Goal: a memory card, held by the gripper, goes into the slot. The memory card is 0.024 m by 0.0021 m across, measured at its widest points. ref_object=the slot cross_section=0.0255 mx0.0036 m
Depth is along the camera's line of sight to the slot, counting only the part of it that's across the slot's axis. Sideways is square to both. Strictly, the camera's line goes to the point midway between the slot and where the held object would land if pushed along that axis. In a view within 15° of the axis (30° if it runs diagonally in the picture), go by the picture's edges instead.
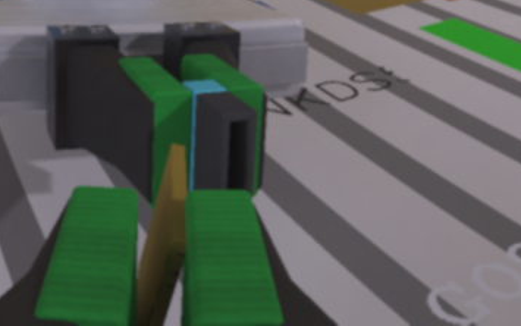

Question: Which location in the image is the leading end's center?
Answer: (160, 207)

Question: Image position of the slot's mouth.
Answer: (236, 184)

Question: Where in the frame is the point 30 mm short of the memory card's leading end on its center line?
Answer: (158, 308)

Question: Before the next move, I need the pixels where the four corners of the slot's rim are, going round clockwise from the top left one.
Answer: (231, 123), (248, 121), (241, 239), (224, 242)

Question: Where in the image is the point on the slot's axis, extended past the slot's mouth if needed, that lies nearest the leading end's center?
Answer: (260, 207)

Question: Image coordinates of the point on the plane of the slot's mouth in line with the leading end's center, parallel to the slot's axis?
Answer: (143, 182)

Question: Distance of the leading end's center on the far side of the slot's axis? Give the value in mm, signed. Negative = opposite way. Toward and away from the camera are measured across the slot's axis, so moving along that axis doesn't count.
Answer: -13

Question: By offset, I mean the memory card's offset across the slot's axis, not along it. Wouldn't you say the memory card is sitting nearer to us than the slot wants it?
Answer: Yes

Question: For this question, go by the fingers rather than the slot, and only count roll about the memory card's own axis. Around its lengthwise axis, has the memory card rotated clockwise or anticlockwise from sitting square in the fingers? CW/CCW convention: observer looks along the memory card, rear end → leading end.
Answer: clockwise

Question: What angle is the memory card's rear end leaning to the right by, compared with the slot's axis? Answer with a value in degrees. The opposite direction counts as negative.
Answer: -14

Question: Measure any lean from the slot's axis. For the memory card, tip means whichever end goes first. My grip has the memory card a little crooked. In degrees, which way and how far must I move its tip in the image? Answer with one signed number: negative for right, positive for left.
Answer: 14°

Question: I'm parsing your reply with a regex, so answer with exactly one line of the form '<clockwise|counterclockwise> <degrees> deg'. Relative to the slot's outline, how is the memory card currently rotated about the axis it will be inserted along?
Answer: clockwise 12 deg

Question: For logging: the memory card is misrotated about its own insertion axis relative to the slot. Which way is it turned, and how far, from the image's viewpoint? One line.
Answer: clockwise 12 degrees

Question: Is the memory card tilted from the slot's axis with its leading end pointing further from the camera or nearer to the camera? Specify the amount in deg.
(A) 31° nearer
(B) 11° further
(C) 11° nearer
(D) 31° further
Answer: B

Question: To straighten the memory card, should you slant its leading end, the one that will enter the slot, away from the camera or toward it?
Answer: toward
